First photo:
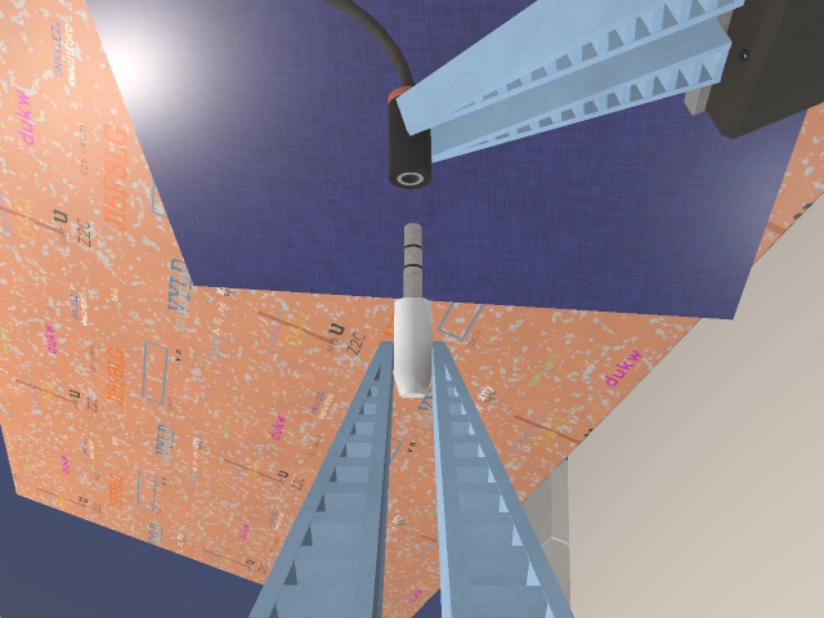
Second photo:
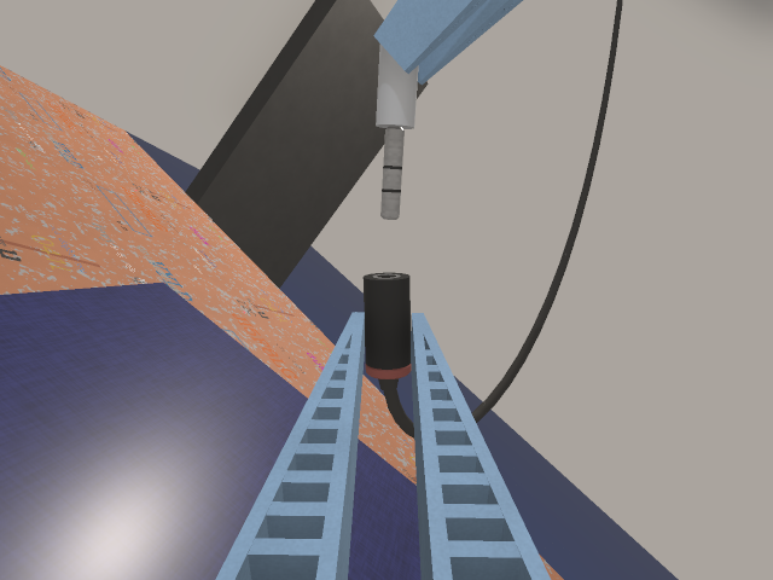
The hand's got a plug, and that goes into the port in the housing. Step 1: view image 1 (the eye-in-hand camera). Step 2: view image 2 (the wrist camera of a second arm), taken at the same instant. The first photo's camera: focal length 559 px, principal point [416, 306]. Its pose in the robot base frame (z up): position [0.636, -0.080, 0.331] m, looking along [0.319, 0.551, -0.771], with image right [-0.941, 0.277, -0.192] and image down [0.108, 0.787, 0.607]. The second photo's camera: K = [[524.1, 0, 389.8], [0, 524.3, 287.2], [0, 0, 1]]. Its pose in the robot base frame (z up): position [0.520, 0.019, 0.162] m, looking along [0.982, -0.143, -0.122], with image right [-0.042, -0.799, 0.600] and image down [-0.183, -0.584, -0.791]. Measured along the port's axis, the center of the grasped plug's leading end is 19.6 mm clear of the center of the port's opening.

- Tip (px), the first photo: [413, 225]
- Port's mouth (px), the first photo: [410, 178]
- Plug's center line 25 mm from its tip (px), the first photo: [413, 290]
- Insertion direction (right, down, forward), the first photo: [-0.02, -0.96, 0.27]
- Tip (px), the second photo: [389, 219]
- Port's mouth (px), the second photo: [386, 276]
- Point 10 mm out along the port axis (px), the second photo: [386, 247]
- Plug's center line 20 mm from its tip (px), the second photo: [393, 158]
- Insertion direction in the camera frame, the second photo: [0.02, 0.98, 0.18]
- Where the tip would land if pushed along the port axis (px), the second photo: [390, 276]
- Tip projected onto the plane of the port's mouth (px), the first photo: [412, 176]
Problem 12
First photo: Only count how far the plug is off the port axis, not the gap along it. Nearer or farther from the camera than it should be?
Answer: nearer
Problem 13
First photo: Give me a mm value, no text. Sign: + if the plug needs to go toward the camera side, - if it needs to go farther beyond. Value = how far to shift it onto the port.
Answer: -1.7
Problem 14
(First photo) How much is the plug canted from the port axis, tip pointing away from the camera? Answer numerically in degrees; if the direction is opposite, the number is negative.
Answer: 4
